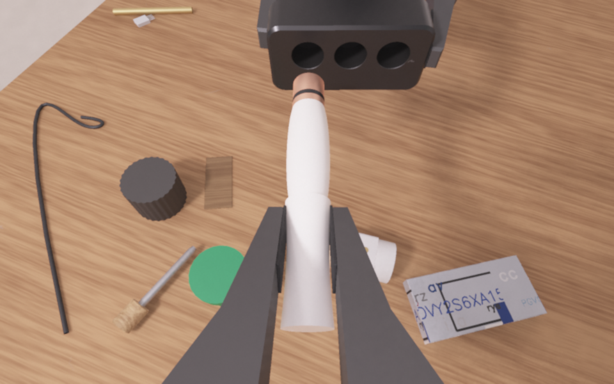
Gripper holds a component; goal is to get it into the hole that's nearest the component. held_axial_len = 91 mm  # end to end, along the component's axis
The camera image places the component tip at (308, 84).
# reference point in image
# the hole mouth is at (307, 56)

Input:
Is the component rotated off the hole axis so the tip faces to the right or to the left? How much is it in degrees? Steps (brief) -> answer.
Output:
Tip at (308, 84)
50 mm back along its center line: (308, 195)
If it were straight, that would be at (307, 195)
The difference has a component of 0.7 px to the right
At about 3.03 px/mm, that's 0.7 / 3.03 = 0.2 mm
Its tail end leans asin(0.2 / 50) = 0° that way
=> 0°

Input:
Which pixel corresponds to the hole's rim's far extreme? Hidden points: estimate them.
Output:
(307, 68)

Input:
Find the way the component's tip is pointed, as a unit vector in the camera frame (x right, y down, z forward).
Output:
[0.01, -0.88, 0.47]

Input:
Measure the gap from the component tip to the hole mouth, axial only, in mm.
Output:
16.0 mm

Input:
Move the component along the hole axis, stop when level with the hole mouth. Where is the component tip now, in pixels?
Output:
(309, 56)
